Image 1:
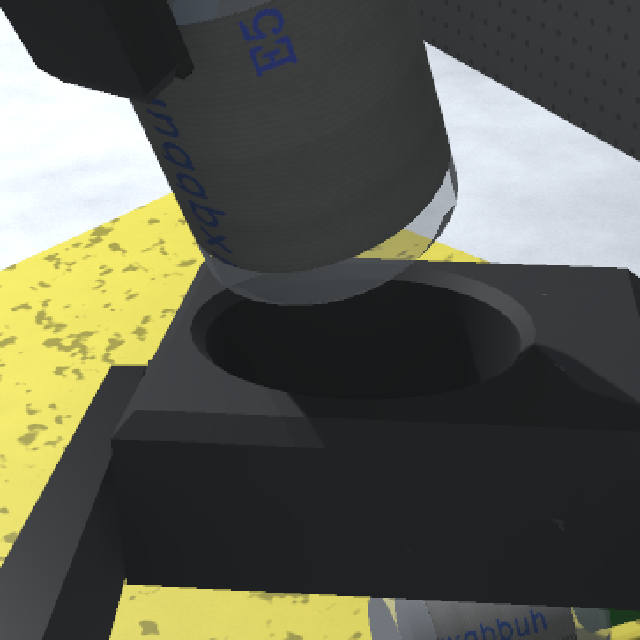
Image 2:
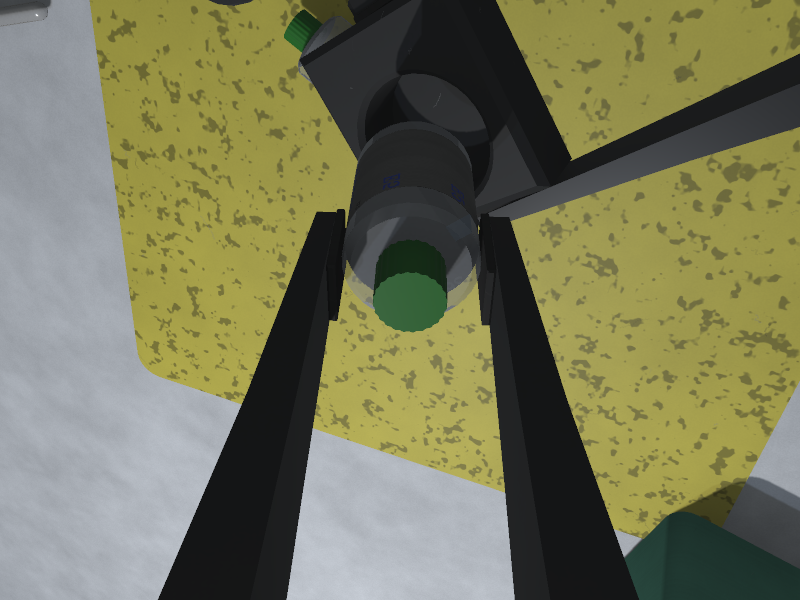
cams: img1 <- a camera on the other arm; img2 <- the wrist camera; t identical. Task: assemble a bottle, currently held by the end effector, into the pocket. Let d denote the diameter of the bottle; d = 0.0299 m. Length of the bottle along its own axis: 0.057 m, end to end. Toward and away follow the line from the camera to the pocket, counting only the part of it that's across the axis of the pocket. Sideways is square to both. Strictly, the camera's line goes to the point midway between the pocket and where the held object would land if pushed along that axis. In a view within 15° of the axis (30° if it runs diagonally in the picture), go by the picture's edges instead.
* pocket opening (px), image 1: [363, 323]
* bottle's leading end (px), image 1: [332, 223]
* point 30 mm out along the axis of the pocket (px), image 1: [365, 66]
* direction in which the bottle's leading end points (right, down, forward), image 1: [0.24, 0.59, 0.77]
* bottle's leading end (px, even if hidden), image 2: [414, 172]
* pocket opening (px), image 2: [422, 144]
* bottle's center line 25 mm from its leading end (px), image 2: [412, 221]
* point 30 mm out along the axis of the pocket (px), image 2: [369, 192]
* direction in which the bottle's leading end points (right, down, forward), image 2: [0.03, -0.59, 0.80]
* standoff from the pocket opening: 13.1 mm
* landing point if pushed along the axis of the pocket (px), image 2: [435, 152]
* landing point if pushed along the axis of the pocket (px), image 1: [333, 330]
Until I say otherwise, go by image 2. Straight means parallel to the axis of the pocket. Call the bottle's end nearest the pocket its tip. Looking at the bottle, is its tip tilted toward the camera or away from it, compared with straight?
away
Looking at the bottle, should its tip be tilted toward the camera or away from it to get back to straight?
toward
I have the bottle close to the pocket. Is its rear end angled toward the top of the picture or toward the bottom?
Bottom
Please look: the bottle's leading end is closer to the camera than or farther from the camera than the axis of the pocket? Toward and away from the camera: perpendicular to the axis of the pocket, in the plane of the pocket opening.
closer
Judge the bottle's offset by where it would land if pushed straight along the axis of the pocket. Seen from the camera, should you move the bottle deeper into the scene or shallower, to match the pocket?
Deeper
